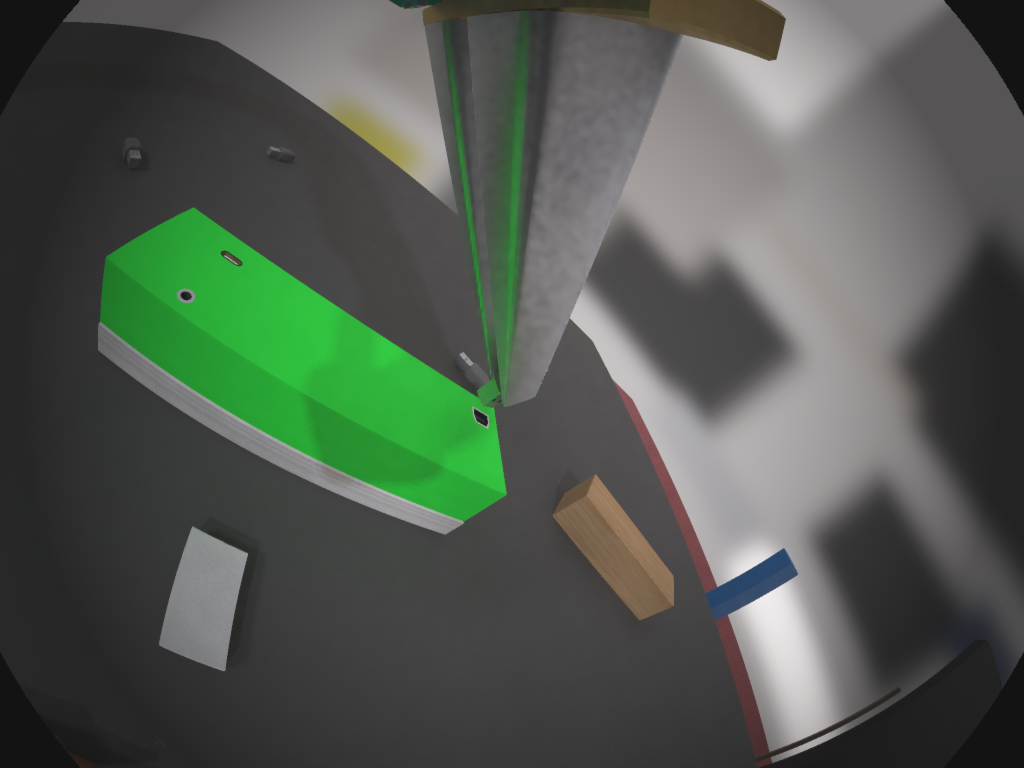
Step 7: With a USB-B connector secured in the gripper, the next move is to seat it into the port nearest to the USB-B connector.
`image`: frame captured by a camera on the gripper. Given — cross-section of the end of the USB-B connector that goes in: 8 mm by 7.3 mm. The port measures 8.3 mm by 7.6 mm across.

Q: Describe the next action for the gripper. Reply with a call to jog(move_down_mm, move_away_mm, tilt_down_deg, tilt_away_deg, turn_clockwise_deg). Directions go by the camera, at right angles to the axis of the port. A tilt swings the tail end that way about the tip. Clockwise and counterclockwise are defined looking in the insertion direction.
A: jog(4.9, 4.8, -5, 8, 21)
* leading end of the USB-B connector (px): [485, 399]
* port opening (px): [481, 418]
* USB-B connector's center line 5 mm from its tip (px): [493, 393]
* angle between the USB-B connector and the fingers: 46.5°
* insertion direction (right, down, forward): [-0.71, 0.60, 0.38]
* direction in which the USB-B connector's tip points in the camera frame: [-0.71, 0.50, 0.50]
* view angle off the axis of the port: 60.6°
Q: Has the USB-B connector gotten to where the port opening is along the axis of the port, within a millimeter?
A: no
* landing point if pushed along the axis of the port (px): [469, 413]
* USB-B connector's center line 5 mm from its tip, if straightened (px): [493, 392]
